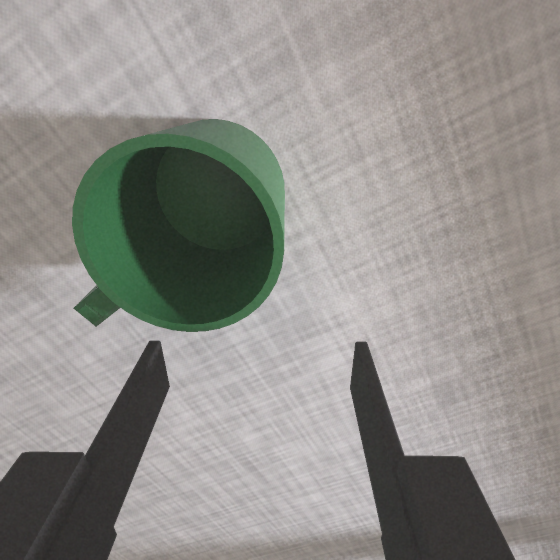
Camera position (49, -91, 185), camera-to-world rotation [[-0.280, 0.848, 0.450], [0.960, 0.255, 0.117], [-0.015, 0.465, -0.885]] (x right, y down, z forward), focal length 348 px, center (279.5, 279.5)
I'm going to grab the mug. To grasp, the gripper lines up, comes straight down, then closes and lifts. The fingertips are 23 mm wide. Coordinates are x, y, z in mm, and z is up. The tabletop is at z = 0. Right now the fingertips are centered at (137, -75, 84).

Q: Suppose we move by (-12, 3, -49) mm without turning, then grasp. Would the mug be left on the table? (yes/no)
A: yes

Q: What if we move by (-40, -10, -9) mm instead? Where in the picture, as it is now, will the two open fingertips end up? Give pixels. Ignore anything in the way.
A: (161, 253) and (364, 253)

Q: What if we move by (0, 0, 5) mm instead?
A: (161, 374) and (354, 375)

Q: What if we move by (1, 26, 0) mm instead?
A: (233, 380) and (416, 382)

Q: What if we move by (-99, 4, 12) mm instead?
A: (227, 70) and (549, 67)
